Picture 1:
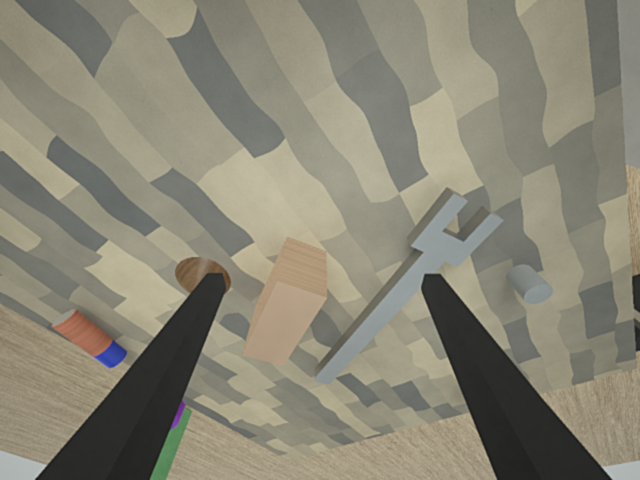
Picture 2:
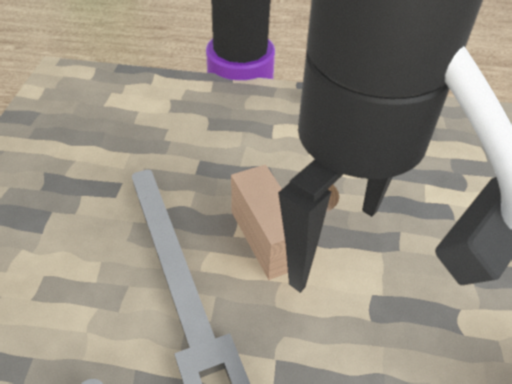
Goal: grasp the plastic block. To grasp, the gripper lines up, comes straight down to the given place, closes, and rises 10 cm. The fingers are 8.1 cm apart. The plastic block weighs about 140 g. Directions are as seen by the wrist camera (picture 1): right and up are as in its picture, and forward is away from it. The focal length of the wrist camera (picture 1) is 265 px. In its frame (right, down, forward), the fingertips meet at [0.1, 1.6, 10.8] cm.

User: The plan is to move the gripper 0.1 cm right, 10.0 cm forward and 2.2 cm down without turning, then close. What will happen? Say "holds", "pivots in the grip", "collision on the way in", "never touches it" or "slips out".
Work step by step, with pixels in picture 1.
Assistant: Open fingertips: [271, 288] and [374, 288]
Their height above the table: 2.4 cm
Way in: a finger hits the plastic block at [258, 320].
Answer: collision on the way in
